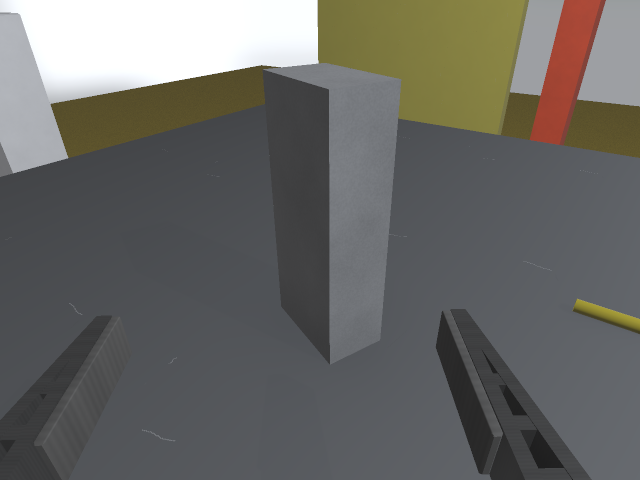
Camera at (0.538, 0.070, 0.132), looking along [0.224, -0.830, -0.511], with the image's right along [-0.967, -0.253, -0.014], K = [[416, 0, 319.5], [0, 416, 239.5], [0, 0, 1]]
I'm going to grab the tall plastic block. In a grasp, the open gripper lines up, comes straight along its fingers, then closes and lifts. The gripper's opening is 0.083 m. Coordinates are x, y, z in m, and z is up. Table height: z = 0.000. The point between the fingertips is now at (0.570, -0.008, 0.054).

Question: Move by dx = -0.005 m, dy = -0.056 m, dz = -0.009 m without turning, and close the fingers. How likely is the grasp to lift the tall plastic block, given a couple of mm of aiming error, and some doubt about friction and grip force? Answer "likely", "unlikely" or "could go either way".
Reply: could go either way

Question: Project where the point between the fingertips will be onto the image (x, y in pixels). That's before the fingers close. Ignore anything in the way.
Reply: (343, 252)

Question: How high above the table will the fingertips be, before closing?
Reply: 0.045 m

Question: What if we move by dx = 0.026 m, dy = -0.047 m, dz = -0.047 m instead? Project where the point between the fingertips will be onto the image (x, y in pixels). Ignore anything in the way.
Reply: (268, 327)

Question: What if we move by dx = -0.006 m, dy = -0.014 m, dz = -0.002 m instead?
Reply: (316, 308)

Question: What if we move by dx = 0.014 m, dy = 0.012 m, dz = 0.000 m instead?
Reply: (213, 356)

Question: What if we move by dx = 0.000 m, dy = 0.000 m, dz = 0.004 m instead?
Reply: (281, 320)

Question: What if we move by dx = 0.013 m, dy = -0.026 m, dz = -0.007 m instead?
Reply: (271, 287)

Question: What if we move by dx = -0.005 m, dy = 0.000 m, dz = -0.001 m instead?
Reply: (301, 336)

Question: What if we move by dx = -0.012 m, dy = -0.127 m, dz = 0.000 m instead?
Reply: (386, 167)
